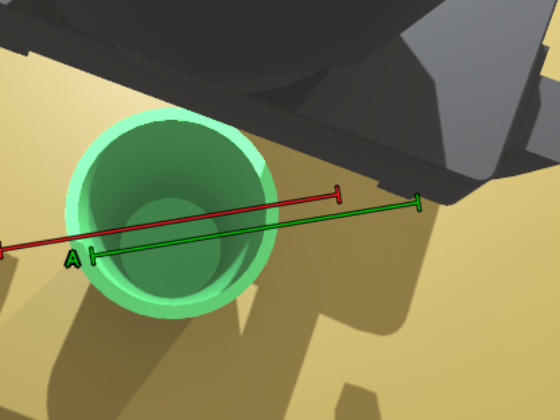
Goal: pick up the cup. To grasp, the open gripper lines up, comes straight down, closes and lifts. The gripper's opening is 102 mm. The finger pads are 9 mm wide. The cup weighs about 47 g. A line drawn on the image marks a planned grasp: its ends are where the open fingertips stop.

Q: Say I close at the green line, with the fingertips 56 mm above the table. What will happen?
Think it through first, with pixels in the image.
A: Open fingertips: (92, 256) and (418, 202)
Way in: a finger hits the cup at (81, 259).
Answer: A finger hits the cup on the way in.
